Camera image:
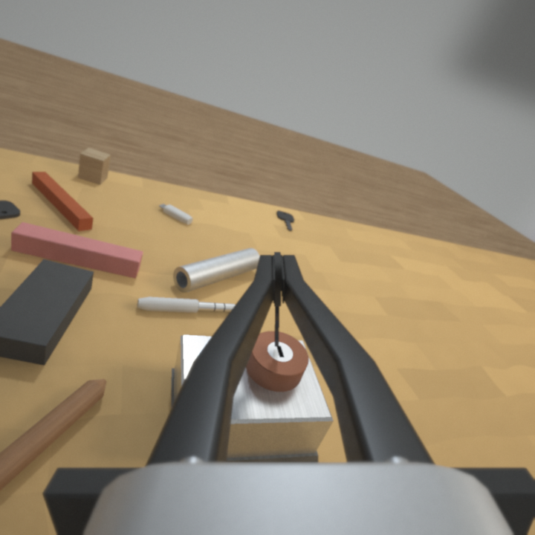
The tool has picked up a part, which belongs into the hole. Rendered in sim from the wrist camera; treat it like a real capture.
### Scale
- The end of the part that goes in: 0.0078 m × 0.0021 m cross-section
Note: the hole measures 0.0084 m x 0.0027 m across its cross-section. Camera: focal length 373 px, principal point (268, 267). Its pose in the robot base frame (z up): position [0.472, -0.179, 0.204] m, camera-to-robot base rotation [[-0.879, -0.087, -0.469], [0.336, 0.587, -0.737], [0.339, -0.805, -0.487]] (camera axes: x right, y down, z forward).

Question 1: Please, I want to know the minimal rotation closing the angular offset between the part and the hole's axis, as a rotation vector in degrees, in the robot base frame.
[-14, -11, 1]

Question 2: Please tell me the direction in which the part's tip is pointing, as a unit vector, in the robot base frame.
[-0.26, 0.25, -0.93]

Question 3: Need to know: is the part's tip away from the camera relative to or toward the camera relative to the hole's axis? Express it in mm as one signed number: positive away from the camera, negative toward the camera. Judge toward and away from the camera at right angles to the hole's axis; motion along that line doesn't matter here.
0.0

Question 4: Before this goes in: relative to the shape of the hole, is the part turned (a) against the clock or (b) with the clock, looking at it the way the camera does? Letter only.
b

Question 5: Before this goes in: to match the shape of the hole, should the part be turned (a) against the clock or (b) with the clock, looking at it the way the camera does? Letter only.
a

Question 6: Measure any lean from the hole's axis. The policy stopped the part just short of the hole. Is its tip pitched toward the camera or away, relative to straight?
Its tip is pitched toward the camera.

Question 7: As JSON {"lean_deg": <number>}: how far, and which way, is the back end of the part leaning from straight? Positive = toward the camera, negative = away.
{"lean_deg": -5}

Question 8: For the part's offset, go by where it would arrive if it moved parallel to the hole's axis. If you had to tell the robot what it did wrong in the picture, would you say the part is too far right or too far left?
I'd say it's too far left.

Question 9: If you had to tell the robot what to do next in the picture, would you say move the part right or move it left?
I'd say move it right.

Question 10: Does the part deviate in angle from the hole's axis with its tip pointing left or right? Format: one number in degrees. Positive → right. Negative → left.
+17

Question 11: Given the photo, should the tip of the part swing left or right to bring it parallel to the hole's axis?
Left

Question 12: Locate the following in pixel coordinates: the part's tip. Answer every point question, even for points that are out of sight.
(276, 345)

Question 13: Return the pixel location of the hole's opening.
(280, 351)

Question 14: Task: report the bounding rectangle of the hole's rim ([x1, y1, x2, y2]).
[276, 345, 284, 357]

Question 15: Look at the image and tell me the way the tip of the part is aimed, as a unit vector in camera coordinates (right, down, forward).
[0.00, 0.92, 0.39]

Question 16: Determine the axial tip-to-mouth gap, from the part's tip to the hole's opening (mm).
3.0

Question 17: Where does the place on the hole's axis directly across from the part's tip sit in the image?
(281, 347)

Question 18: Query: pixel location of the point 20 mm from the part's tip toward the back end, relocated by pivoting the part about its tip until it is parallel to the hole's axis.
(287, 316)

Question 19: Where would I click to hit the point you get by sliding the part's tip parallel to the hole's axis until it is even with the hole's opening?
(275, 349)
